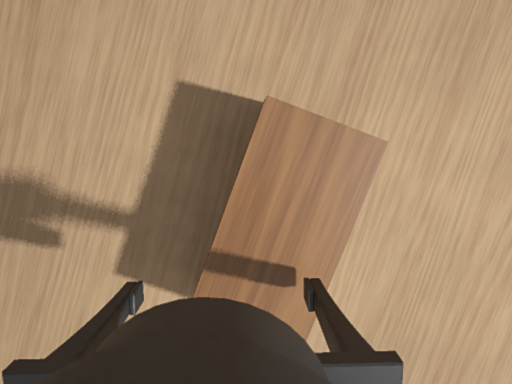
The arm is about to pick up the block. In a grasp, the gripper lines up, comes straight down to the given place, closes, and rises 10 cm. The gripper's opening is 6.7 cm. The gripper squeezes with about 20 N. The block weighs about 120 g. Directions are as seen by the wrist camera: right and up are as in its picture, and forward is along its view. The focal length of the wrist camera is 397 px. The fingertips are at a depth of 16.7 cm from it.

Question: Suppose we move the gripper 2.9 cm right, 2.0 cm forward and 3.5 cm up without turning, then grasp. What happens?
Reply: It's held firmly, and lifts cleanly.

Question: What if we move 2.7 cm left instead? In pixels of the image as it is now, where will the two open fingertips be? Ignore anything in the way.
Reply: [80, 289] and [240, 286]

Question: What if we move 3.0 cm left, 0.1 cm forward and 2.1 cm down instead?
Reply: [73, 340] and [233, 336]

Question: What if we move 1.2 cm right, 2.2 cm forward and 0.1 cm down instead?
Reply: [182, 281] and [323, 279]
